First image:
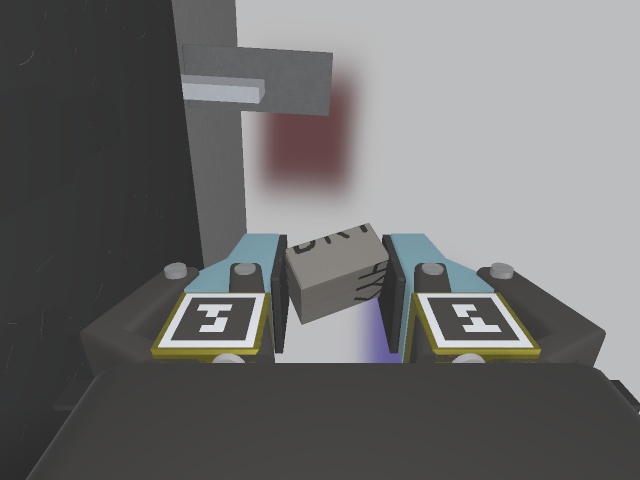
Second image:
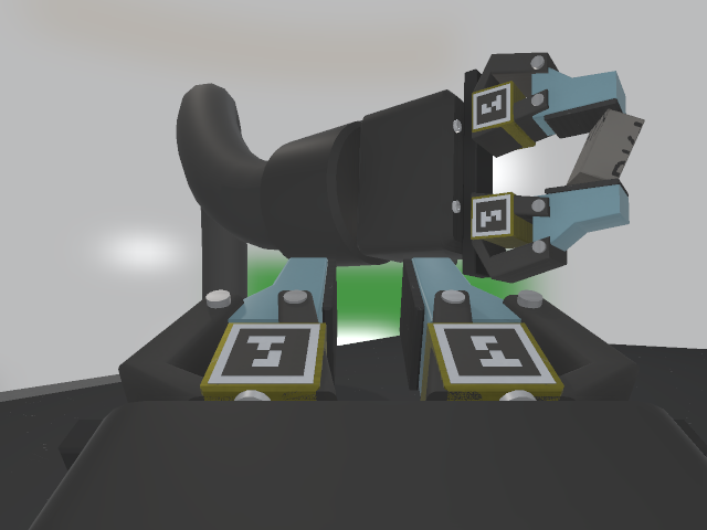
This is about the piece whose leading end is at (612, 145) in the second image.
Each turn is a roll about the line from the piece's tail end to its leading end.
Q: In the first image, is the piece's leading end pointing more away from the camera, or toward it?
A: away
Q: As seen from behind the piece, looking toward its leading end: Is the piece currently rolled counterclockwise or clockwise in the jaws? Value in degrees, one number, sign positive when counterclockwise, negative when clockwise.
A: +23
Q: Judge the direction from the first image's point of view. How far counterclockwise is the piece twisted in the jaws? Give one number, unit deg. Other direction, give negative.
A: +23
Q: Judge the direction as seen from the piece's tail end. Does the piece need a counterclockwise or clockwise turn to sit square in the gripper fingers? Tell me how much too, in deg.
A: 23 degrees clockwise
